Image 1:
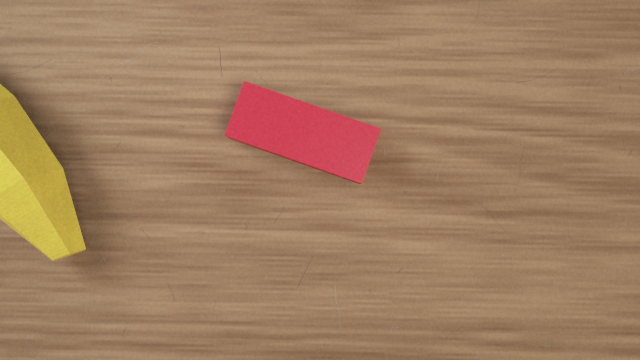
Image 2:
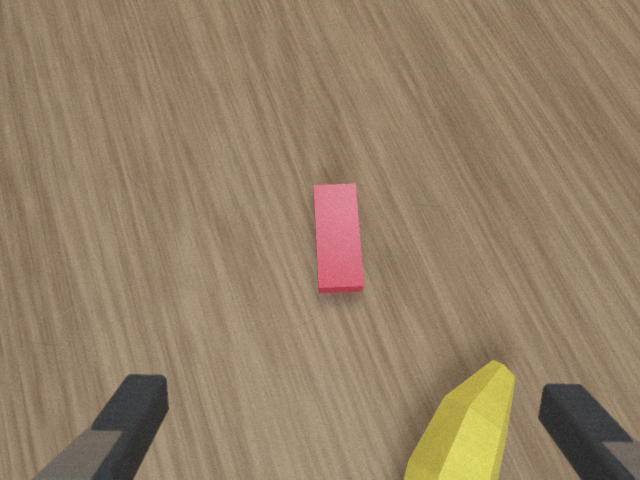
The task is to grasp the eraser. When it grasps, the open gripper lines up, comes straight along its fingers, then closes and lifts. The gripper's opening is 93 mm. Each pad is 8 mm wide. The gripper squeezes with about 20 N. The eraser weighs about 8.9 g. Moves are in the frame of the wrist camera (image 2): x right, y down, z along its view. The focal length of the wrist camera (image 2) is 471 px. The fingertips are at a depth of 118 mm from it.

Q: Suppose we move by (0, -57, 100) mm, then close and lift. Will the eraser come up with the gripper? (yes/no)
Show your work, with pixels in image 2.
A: Open fingertips: (238, 198) and (439, 203)
Their height above the table: 15 mm
Way in: clear.
Between the pads: nothing. They close 2 mm short of it.
Answer: no
